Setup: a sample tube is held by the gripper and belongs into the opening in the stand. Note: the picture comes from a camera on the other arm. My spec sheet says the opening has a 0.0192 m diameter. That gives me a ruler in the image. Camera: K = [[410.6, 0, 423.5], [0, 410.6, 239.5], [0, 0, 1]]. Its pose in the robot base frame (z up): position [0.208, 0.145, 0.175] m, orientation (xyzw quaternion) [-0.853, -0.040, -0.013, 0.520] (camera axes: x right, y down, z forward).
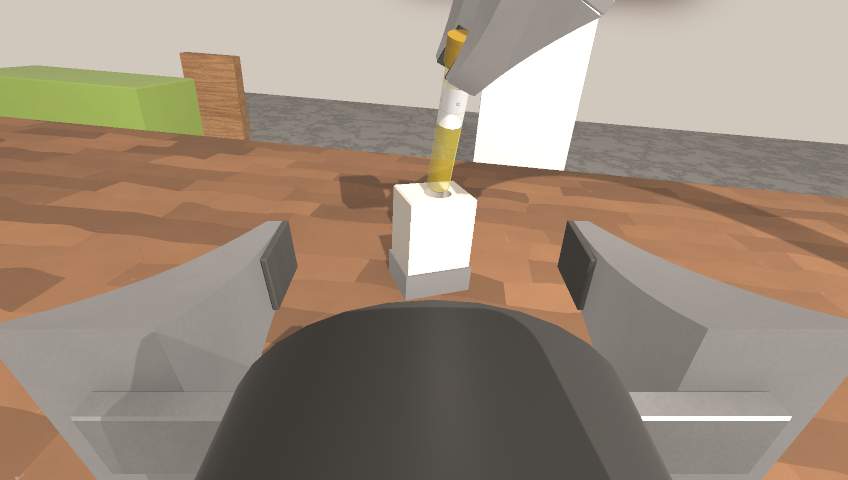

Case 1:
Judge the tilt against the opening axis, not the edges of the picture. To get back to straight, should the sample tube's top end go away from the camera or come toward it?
Away
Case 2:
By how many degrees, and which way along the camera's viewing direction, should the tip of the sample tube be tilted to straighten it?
18° toward the camera
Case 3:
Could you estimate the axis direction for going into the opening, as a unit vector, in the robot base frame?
[0.00, 0.00, -1.00]
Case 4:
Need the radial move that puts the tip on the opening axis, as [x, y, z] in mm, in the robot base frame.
[0.4, 2.4, 0.0]
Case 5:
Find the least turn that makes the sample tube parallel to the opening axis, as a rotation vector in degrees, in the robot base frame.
[-18, -5, 0]
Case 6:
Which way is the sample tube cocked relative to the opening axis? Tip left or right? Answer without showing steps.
Left
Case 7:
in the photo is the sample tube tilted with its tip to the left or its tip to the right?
left
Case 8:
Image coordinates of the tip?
(437, 186)
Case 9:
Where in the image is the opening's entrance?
(437, 192)
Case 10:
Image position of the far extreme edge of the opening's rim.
(438, 188)
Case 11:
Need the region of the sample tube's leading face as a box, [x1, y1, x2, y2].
[427, 179, 447, 192]
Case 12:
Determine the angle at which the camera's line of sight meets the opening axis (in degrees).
69
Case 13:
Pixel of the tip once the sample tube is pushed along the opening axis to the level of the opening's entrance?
(437, 194)
